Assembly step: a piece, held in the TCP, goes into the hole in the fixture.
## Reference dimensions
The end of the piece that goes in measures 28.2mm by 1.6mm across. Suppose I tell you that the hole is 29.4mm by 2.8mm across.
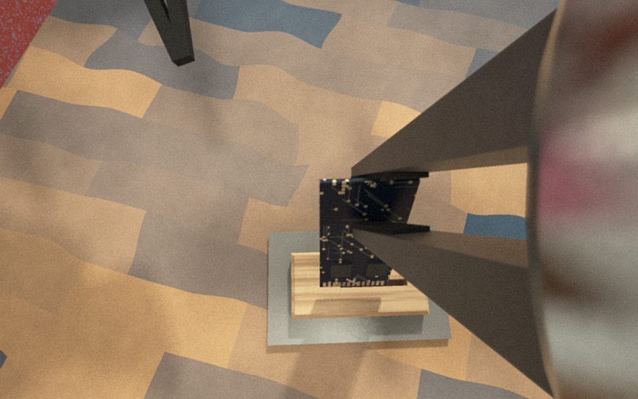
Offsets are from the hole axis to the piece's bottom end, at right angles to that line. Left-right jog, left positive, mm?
-10 mm
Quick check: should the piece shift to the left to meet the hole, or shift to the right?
It should shift to the right.
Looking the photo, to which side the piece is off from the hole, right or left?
Left
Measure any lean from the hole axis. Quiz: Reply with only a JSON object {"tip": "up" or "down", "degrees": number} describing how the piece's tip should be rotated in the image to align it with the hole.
{"tip": "up", "degrees": 27}
